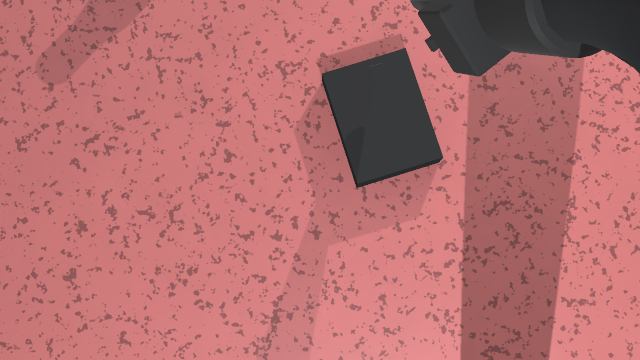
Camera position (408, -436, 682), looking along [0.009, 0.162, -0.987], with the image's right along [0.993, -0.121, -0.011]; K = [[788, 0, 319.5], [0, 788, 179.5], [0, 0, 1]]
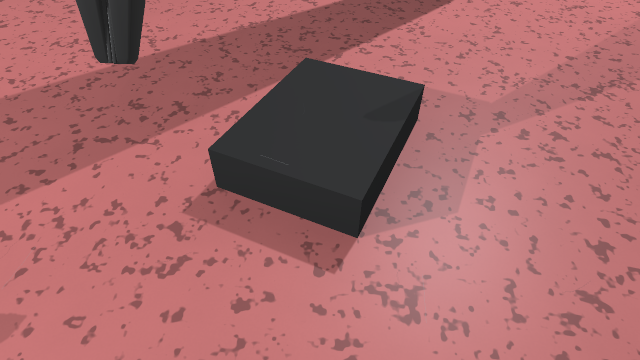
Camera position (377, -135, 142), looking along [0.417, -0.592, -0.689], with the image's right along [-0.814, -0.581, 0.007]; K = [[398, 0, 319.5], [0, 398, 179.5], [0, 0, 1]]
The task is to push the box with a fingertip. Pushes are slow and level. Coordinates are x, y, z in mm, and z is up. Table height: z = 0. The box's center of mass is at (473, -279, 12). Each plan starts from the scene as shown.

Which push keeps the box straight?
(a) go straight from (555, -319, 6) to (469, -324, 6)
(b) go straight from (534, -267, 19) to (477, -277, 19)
(b)

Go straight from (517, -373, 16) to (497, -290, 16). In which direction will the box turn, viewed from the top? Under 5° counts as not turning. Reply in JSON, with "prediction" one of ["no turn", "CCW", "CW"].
{"prediction": "CCW"}

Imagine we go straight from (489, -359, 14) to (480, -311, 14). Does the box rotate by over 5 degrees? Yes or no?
No

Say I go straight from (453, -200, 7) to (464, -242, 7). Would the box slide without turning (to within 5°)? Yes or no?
Yes

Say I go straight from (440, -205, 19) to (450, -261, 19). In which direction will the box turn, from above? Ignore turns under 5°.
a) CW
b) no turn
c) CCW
c

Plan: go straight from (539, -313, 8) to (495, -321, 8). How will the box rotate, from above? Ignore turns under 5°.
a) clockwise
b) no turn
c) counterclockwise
a

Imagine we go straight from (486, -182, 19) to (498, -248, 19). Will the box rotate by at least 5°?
Yes.

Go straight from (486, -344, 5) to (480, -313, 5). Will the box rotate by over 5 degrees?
No.
